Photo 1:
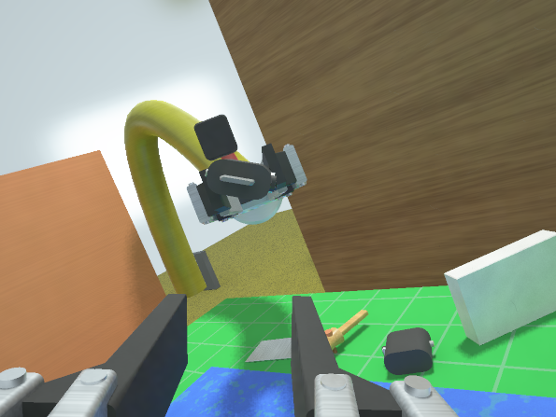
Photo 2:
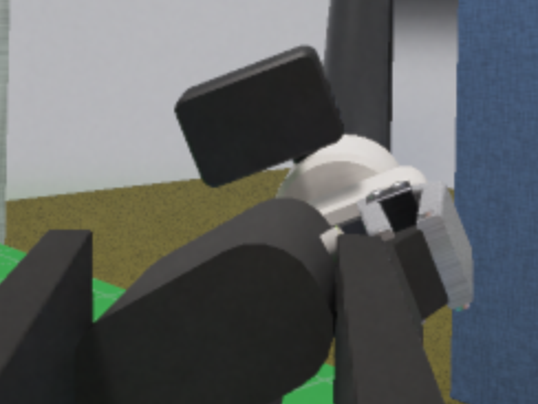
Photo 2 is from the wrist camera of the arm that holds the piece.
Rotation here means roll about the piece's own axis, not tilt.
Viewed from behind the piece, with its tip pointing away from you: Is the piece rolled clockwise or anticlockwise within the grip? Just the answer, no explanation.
Anticlockwise

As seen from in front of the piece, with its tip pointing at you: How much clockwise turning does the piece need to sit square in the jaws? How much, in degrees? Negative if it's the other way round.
-31
